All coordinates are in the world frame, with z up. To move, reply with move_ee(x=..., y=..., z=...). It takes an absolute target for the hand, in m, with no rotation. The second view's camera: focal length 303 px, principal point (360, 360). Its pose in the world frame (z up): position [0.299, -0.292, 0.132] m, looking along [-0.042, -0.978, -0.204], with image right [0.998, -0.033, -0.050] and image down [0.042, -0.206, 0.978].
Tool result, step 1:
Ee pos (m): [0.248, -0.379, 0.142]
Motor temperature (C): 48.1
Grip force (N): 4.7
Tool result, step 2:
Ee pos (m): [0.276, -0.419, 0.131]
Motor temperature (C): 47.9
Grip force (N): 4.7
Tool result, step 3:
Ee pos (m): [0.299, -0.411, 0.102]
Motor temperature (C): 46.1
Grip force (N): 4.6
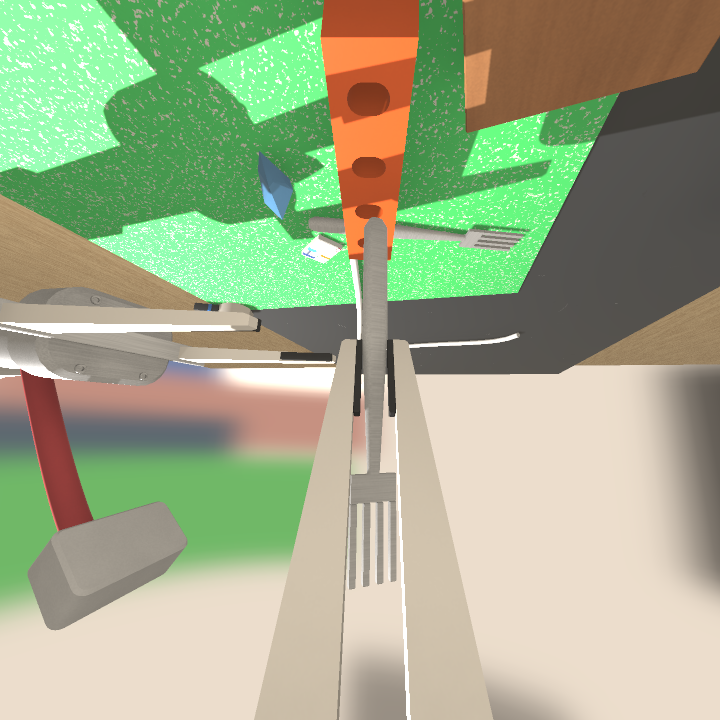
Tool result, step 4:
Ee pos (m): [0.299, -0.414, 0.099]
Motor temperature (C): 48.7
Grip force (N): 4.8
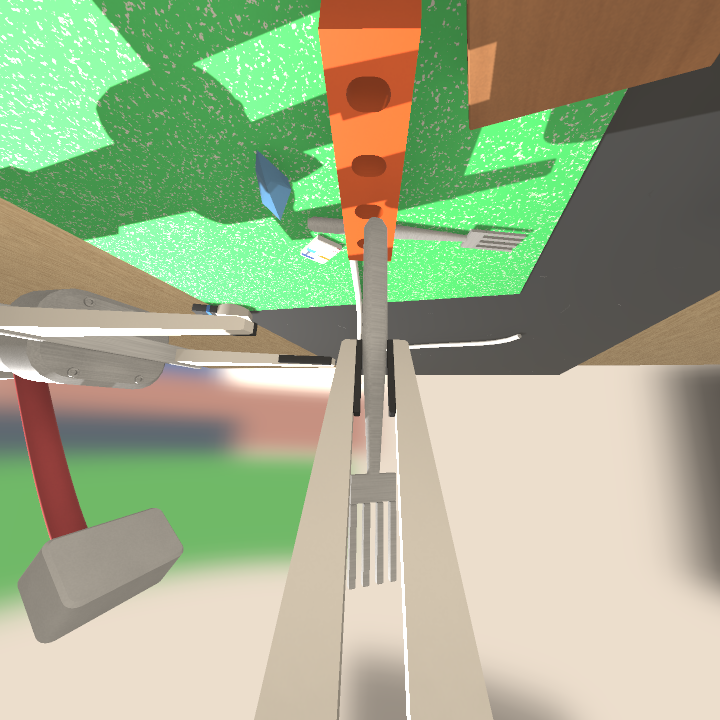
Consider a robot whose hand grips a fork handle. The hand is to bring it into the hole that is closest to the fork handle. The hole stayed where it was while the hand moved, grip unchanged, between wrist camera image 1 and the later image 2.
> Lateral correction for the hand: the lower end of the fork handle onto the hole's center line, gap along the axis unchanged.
move_ee(x=0.296, y=-0.417, z=0.099)
